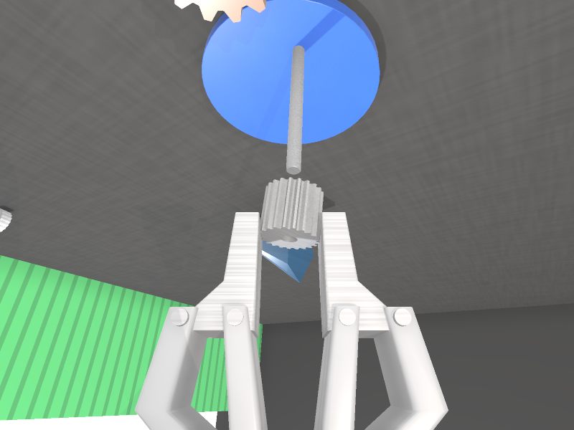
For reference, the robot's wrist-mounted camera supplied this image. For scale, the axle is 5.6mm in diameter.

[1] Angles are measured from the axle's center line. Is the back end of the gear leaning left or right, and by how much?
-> Left, 4.2°

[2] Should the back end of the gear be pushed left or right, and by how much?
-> Right, 4.2°

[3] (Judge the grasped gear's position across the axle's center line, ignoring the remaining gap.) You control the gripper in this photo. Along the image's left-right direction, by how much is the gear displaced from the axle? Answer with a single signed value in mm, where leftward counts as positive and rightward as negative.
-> -0.7 mm

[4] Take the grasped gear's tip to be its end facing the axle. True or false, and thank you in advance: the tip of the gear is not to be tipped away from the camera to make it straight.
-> False
